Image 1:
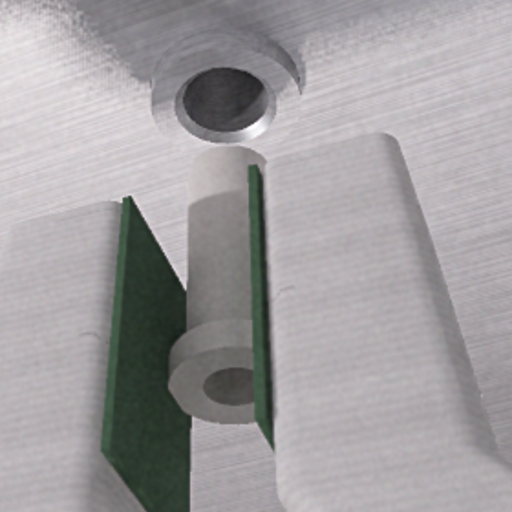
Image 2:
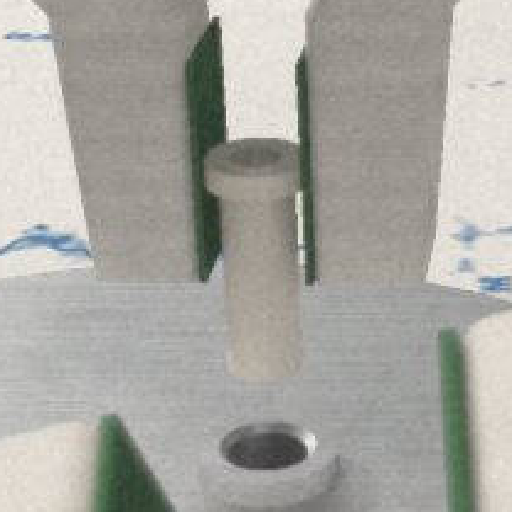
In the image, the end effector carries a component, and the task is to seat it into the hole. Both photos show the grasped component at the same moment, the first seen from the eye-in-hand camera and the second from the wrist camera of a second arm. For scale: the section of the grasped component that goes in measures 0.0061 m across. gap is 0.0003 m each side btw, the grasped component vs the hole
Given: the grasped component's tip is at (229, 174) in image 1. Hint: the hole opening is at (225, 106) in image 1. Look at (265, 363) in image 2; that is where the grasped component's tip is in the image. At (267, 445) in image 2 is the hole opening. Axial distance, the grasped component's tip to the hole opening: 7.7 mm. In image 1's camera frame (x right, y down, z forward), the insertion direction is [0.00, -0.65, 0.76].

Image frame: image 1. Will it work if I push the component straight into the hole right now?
Yes. It's lined up and straight, so push it straight in.
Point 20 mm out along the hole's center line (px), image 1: (228, 308)
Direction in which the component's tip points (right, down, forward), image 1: [-0.01, -0.66, 0.75]
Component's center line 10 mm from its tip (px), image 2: (260, 253)
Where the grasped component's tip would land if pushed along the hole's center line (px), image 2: (270, 445)
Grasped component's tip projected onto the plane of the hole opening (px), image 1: (228, 105)
